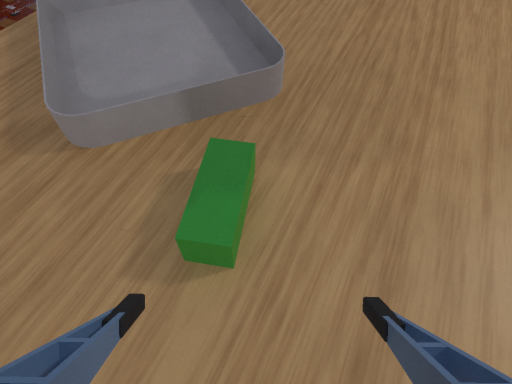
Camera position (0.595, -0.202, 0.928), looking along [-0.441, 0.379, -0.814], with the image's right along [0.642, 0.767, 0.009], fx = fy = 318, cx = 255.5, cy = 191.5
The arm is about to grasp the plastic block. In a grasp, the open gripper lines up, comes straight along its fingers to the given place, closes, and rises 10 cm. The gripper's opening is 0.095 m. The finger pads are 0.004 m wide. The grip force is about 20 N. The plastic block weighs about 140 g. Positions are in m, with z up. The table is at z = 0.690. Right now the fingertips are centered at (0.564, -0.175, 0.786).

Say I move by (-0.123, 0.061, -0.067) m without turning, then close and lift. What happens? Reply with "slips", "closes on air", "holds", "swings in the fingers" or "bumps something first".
holds

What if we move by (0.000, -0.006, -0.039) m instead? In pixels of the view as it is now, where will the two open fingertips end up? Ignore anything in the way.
(154, 331) and (334, 333)

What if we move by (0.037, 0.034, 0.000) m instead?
(260, 317) and (482, 320)

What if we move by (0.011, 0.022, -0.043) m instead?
(212, 314) and (381, 316)

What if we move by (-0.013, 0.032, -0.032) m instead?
(199, 263) and (364, 265)
